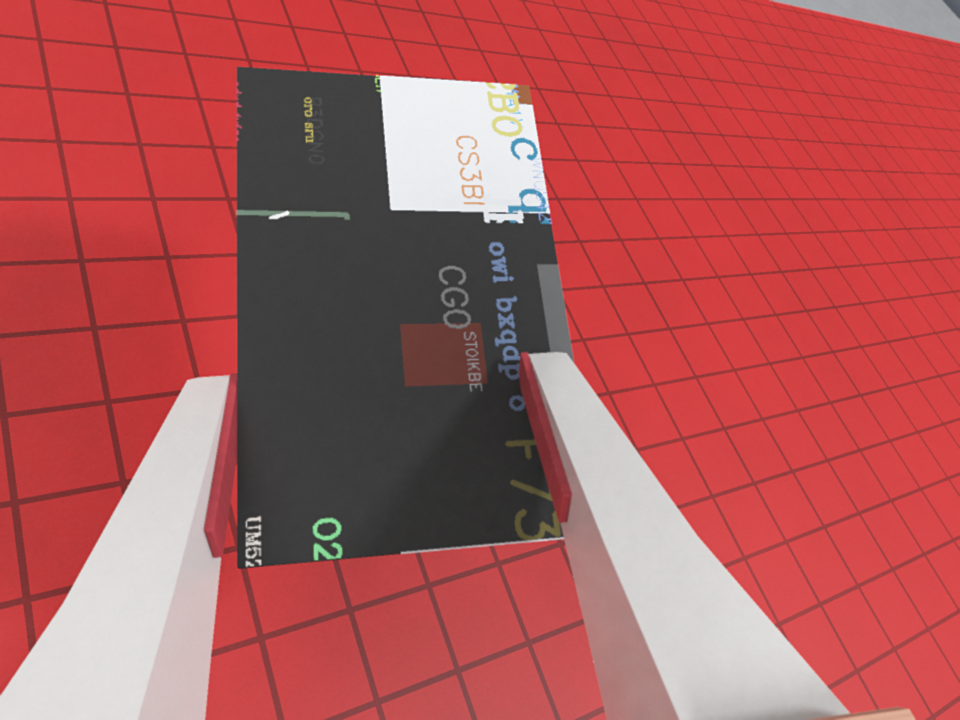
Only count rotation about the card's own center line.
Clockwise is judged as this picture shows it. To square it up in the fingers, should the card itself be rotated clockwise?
no
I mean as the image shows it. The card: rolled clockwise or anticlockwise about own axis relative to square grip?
clockwise
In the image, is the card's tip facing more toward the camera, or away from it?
away
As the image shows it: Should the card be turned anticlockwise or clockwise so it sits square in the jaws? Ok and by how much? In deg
anticlockwise, 7 degrees
